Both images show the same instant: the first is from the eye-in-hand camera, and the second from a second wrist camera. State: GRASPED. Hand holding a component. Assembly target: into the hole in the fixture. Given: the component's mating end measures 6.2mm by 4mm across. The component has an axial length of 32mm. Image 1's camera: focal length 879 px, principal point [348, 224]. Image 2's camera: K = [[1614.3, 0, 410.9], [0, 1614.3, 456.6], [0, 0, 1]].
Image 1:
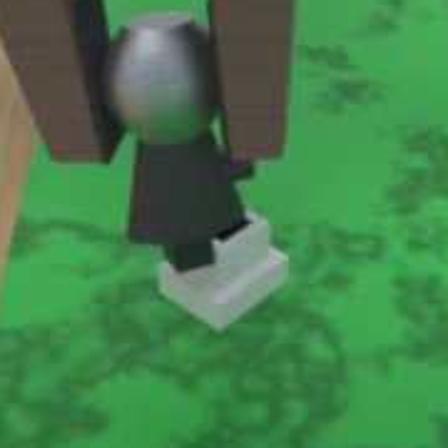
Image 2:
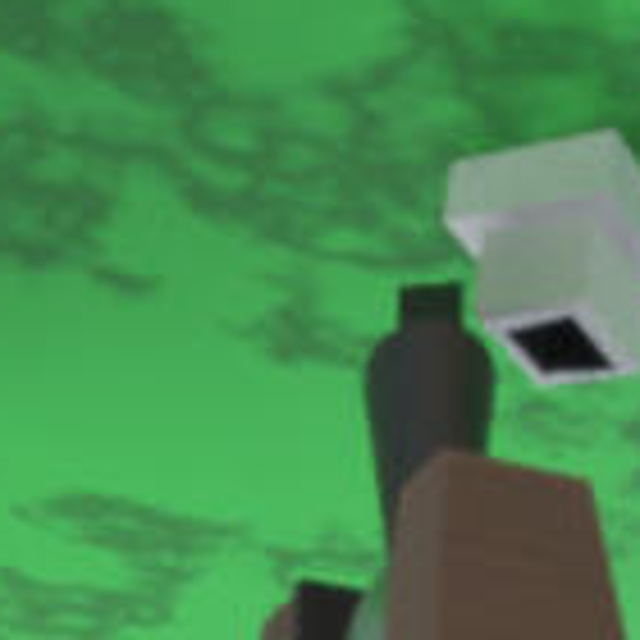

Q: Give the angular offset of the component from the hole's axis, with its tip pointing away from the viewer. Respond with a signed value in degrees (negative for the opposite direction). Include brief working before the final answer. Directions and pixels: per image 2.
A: If it were straight, the component would be seen about 60° from end-on
It's seen about 57° from end-on
Its tail end leans 60 - 57 = 3° toward the viewer, so its tip points away from the viewer
Answer: 3

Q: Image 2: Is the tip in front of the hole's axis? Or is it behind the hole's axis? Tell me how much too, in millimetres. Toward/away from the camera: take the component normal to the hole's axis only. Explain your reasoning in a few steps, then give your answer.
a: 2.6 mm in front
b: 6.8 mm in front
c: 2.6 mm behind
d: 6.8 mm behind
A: Image 2: tip at [429, 307], hole at [558, 348]
Image 1: tip at [192, 261], hole at [224, 224]
Let g be the gap along the axis, d the offset away from image 2's camera, and s the offset to the right in image 2
s ≈ -8.7 mm
In image 2 it looks -1.7 mm out along the axis: 0.88 g + 0.48 d + 0.02 s = -1.7
In image 1 it looks -4.0 mm across the axis (right is positive): 0.96 d - 0.29 s = -4.0
Solving: g = 2.0 mm, d = -6.8 mm
Answer: b

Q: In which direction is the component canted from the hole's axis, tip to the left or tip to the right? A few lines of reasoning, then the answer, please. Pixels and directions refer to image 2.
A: Tip at [429, 307]
10 mm back along its center line: [430, 447]
If it were straight, that would be at [408, 450]
The difference has a component of 21.7 px to the right
At about 16.6 px/mm, that's 21.7 / 16.6 = 1.3 mm
Its tail end leans asin(1.3 / 10) = 7° that way, so its tip points to the left
Answer: Left

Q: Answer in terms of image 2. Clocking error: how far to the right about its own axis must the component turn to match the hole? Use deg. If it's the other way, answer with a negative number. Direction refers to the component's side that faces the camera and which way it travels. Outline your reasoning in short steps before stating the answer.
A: Across its tip, its midline runs from [397, 307] to [461, 307]
Matched to the hole, that would run from [401, 315] to [457, 298]
So it's rolled about 29° to the right
Answer: -29
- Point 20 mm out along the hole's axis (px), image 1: [224, 98]
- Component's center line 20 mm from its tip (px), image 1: [172, 119]
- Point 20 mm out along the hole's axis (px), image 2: [528, 630]
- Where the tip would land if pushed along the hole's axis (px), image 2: [433, 280]
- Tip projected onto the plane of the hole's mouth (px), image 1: [192, 273]

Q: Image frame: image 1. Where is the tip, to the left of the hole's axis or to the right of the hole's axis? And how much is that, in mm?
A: 4.2 mm left

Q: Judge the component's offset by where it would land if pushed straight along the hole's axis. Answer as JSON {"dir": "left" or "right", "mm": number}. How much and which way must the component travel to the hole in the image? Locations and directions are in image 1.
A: {"dir": "right", "mm": 4.2}
